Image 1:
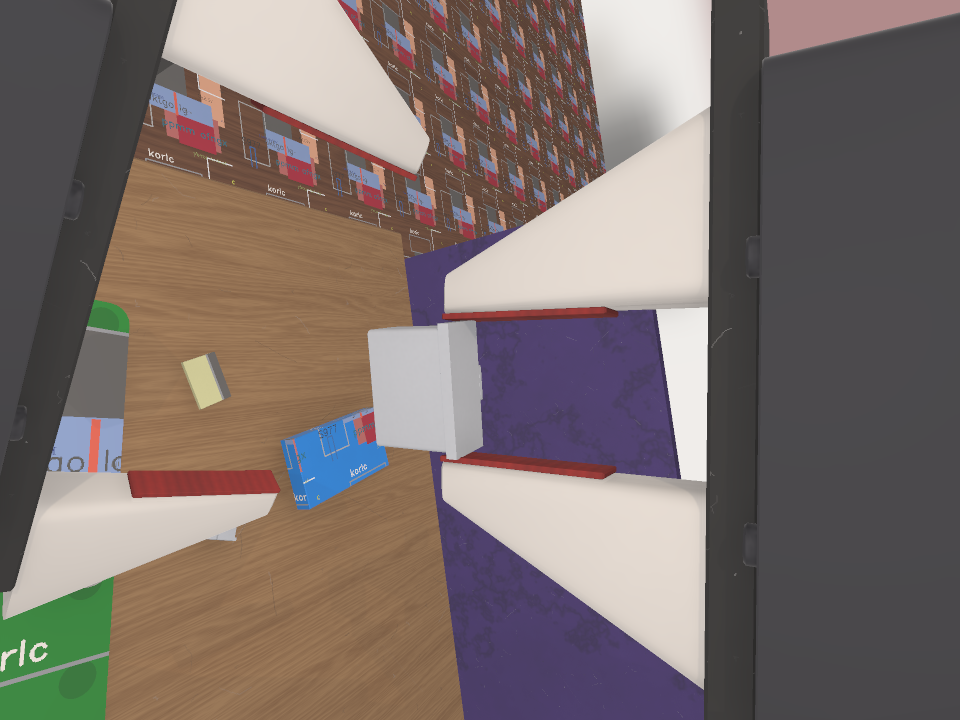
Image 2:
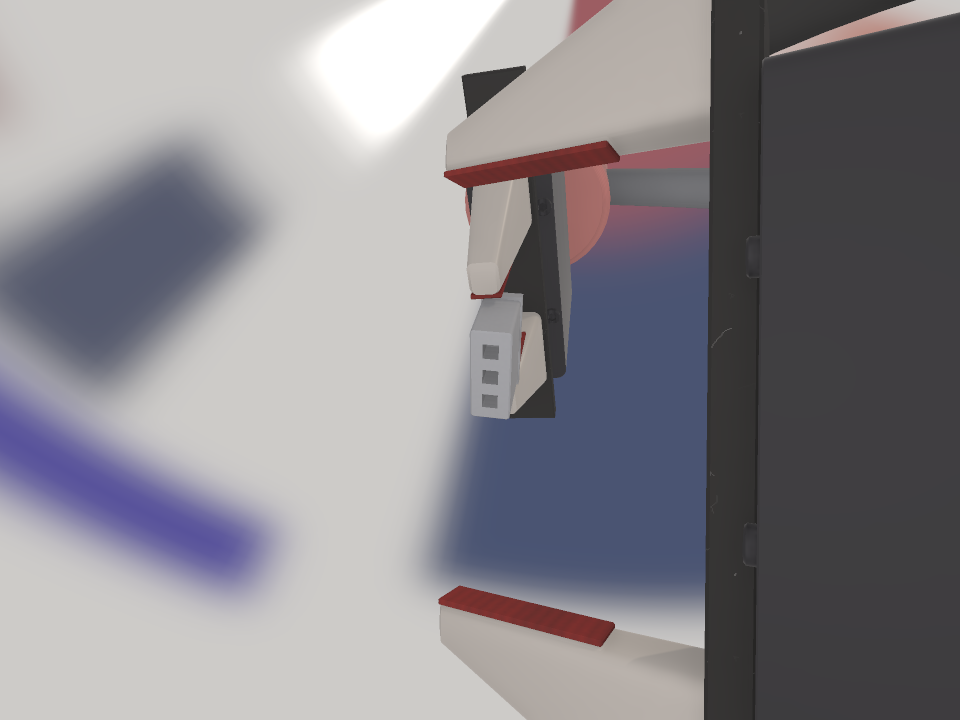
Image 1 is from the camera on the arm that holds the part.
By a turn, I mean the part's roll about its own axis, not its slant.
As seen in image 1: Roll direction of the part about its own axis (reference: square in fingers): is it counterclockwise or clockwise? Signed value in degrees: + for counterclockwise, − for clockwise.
8
